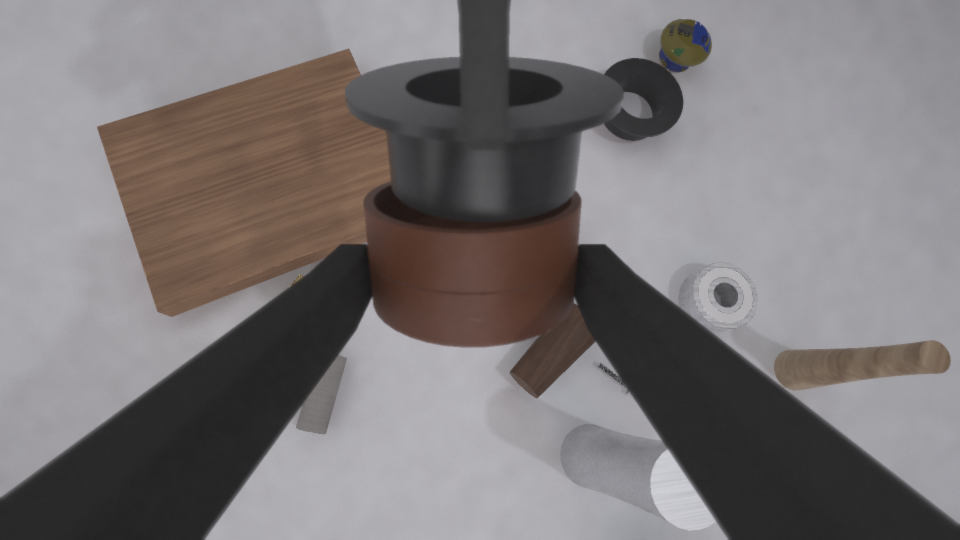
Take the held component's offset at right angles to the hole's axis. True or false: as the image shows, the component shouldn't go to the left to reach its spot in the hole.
False

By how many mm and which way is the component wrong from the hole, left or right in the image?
2.3 mm right

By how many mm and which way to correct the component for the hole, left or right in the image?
2.3 mm left

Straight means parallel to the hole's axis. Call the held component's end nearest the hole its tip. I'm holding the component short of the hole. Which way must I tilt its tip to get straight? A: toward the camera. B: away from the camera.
A
